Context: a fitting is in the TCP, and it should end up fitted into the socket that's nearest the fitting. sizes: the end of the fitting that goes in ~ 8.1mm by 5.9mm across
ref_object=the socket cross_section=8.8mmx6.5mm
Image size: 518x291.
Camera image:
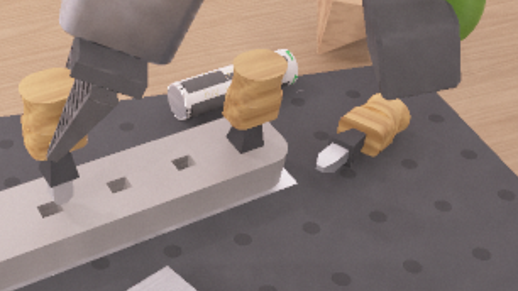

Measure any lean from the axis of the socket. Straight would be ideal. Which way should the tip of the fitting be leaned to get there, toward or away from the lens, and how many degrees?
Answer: Away from the lens, 2°

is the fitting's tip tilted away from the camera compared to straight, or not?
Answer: no

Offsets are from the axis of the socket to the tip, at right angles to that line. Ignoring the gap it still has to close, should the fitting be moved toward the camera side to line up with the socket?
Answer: Yes

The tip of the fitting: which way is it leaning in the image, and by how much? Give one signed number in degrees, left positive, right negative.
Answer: -2°

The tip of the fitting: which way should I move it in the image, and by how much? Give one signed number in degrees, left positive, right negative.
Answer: 2°

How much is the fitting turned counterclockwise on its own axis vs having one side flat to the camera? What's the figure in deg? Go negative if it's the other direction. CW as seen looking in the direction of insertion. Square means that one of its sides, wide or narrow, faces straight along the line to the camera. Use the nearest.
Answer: 20

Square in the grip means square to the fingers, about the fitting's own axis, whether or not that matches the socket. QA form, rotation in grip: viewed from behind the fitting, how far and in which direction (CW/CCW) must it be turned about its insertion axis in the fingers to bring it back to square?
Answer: 28° CW

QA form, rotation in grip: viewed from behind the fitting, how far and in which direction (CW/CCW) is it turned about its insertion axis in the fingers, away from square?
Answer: 28° CCW

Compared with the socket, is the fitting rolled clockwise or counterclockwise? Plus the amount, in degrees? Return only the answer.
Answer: 0 deg

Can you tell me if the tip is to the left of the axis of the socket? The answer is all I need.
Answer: No

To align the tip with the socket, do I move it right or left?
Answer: Left
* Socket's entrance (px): (50, 208)
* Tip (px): (61, 201)
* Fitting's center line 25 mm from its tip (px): (57, 153)
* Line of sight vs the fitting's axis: 45 deg
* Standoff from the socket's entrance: 1.4 mm
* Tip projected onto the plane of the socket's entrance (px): (62, 204)
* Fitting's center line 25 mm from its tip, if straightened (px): (60, 155)
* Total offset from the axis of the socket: 5.0 mm
